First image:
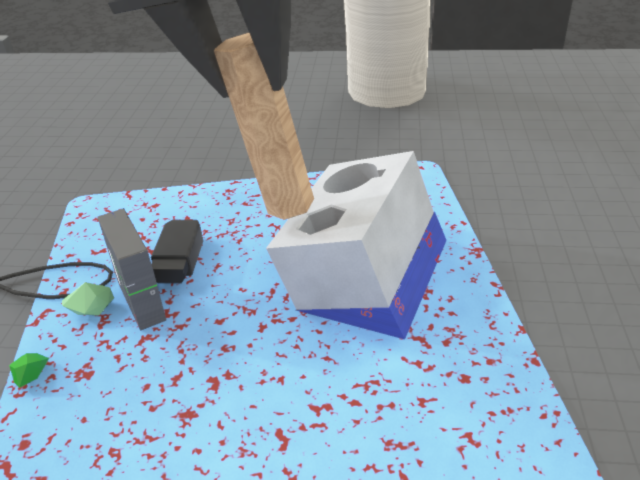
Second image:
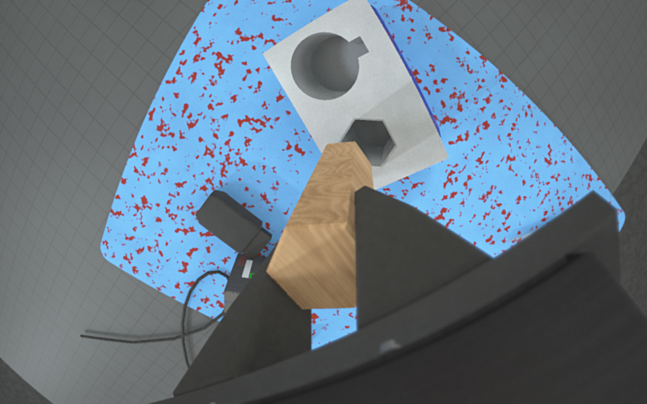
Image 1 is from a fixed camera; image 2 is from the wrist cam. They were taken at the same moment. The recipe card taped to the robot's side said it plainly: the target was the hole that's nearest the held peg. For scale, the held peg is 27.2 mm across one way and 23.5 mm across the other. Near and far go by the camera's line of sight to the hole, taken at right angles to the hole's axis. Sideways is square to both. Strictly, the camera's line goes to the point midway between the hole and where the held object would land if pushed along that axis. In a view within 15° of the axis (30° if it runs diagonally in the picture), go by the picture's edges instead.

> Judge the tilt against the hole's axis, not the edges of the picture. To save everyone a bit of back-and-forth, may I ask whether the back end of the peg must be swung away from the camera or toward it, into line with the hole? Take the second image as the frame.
Away
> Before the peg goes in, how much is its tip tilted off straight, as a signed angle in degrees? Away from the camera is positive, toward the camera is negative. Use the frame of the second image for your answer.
+7°
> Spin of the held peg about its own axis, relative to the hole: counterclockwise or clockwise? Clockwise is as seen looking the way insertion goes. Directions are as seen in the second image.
counterclockwise
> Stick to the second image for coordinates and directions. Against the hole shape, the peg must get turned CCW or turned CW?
CW
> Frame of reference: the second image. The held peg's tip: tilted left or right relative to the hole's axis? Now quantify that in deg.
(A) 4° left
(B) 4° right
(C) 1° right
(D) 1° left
A
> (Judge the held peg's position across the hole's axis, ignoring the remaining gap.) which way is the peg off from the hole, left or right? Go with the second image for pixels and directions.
left
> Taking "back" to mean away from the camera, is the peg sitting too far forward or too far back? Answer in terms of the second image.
too far back
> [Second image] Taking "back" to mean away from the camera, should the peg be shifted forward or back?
forward
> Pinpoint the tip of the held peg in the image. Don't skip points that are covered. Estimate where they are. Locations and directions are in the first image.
(291, 207)
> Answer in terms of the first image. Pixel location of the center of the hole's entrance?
(321, 219)
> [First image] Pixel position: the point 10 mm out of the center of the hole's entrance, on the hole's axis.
(314, 204)
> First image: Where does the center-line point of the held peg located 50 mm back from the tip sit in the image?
(266, 125)
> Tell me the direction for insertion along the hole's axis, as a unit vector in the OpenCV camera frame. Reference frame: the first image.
[0.36, 0.81, 0.46]
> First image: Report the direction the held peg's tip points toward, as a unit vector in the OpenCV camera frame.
[0.23, 0.82, 0.52]
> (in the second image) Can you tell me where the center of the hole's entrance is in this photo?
(367, 143)
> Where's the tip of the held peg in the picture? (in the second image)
(343, 165)
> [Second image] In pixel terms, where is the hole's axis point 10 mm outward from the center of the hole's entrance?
(365, 149)
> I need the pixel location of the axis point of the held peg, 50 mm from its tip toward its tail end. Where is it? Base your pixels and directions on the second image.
(336, 202)
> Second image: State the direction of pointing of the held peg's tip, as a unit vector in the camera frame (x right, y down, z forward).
[0.11, -0.36, 0.93]
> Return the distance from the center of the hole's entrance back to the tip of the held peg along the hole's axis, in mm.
10.9 mm
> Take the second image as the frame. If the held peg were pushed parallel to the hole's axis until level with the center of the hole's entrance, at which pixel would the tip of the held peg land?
(347, 158)
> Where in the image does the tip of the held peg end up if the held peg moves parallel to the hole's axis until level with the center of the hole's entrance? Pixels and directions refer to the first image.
(298, 223)
